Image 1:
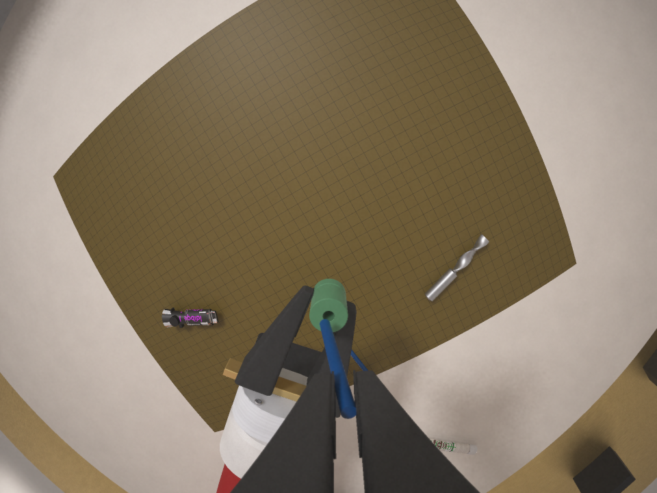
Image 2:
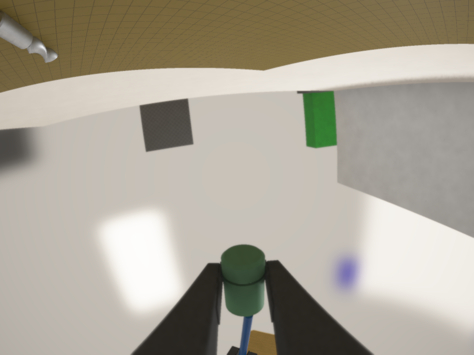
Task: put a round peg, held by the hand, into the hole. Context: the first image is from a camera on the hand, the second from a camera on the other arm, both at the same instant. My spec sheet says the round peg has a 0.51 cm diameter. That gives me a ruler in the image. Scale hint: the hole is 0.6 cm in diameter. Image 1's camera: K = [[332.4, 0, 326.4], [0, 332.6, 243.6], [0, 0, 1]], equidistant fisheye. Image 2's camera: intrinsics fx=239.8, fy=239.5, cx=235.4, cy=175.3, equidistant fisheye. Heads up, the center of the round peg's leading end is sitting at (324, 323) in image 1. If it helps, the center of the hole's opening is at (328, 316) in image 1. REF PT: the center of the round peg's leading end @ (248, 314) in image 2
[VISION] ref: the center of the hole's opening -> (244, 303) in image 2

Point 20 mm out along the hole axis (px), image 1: (328, 335)
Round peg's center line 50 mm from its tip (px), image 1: (339, 379)
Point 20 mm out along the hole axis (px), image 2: (245, 326)
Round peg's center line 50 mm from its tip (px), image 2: (242, 353)
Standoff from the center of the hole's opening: 9.2 mm
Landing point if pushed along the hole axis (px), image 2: (248, 303)
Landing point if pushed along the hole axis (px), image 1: (325, 315)
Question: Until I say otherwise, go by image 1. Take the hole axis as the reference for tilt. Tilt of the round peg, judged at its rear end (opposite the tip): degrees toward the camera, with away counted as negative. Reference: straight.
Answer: 4°
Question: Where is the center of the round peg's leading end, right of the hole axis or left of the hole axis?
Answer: Left
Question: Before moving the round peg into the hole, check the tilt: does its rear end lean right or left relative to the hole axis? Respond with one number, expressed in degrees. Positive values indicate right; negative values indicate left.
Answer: 7
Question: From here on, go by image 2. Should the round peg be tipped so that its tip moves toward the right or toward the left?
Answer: Its tip should move toward the left.
